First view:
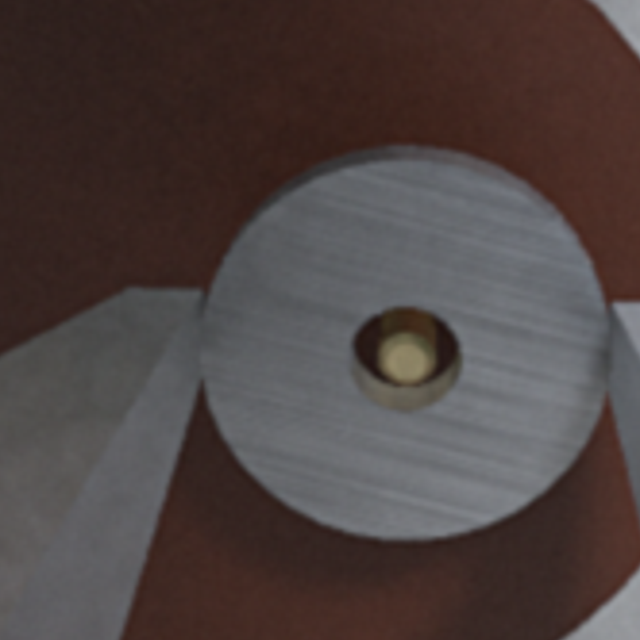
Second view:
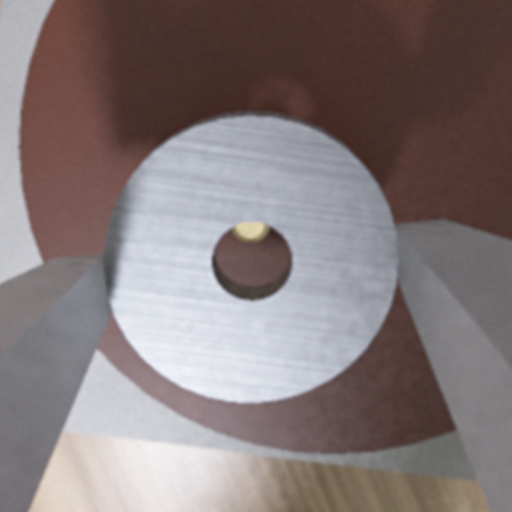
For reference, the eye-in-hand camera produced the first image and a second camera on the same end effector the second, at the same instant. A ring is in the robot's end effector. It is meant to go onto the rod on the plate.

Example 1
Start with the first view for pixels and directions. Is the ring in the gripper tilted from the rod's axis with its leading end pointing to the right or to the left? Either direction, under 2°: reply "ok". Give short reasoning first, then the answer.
Leading end at (406, 337)
10 mm back along its center line: (404, 370)
If it were straight, that would be at (404, 371)
The difference has a component of 0.1 px to the left
At about 9.21 px/mm, that's 0.1 / 9.21 = 0.0 mm
Its tail end leans asin(0.0 / 10) = 0° that way
=> ok
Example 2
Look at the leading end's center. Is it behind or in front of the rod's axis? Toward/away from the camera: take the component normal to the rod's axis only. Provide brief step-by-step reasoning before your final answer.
The first view: leading end at (406, 337), rod at (407, 362)
The second view: leading end at (253, 248), rod at (249, 224)
Let g be the gap along the axis, d the offset away from the first view's camera, and s the offset to the right in the first view
s ≈ -0.2 mm
In the first view it looks -2.9 mm out along the axis: 0.38 g + 0.92 d = -2.9
In the second view it looks 3.9 mm out along the axis: 0.26 g - 0.95 d + 0.19 s = 3.9
Solving: g = 1.4 mm, d = -3.7 mm
=> In front
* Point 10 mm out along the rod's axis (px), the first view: (406, 397)
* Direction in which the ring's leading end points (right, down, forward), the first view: [0.02, -0.35, 0.94]
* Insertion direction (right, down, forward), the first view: [0.02, -0.35, 0.93]
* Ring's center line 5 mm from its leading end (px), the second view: (252, 258)
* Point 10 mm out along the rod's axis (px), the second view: (248, 241)
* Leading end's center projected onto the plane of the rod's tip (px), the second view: (253, 246)
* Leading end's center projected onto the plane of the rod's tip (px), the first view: (406, 332)
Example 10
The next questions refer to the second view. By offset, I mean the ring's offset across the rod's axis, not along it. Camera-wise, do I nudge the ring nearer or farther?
nearer
